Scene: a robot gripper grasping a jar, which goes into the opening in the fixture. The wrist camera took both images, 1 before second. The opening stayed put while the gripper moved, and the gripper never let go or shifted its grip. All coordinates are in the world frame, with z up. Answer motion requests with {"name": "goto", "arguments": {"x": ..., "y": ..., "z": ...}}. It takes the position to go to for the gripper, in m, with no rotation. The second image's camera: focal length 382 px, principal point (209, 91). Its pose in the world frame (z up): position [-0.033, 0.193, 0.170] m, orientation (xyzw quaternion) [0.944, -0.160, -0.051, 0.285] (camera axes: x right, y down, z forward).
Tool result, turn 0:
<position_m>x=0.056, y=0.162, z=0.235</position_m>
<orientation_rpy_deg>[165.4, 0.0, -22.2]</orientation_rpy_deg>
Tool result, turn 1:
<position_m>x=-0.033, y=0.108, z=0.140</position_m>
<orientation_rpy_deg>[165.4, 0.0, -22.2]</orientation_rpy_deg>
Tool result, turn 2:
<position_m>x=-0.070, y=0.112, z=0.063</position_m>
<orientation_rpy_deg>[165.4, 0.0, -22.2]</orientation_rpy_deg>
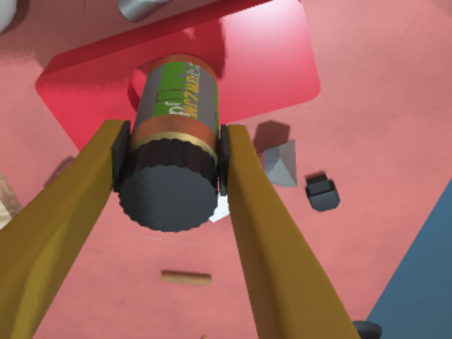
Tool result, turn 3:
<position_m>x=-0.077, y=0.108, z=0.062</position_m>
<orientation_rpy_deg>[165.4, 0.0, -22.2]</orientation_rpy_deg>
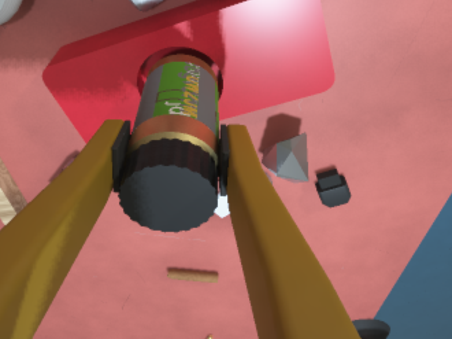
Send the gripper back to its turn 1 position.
{"name": "goto", "arguments": {"x": -0.033, "y": 0.108, "z": 0.140}}
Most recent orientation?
[165.4, 0.0, -22.2]
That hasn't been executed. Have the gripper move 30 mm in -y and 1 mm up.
{"name": "goto", "arguments": {"x": -0.077, "y": 0.078, "z": 0.063}}
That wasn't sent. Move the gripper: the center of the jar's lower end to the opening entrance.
{"name": "goto", "arguments": {"x": -0.078, "y": 0.108, "z": 0.062}}
